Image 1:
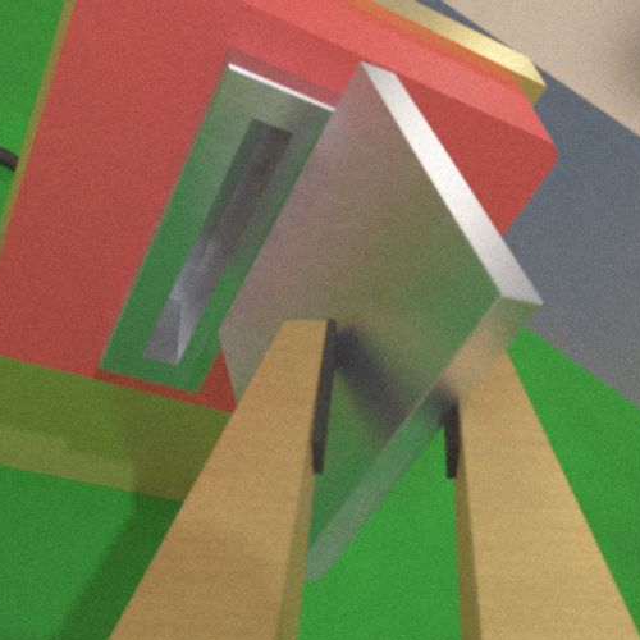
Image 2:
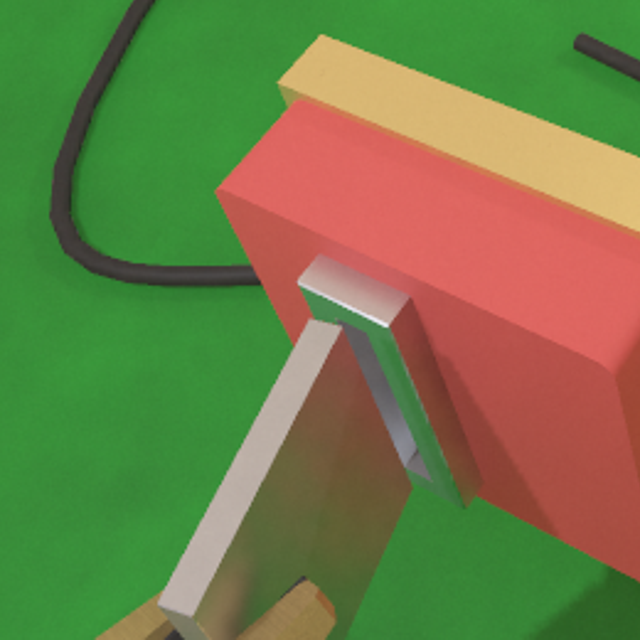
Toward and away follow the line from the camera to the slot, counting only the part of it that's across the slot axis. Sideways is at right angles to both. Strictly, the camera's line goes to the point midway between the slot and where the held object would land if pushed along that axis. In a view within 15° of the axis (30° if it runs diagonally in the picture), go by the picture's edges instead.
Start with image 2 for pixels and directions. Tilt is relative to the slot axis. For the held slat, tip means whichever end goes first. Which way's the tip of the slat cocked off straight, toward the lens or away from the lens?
Away
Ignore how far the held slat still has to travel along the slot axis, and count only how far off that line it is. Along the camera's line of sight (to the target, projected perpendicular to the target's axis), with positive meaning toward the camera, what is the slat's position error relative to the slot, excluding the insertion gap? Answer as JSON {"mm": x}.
{"mm": 21}
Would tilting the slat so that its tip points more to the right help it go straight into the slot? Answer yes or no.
yes
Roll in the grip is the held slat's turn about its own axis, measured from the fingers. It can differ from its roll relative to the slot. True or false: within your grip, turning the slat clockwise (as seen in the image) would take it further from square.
True
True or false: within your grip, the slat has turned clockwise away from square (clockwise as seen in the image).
True
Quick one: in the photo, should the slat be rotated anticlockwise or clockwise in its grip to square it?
It should be rotated anticlockwise in its grip.
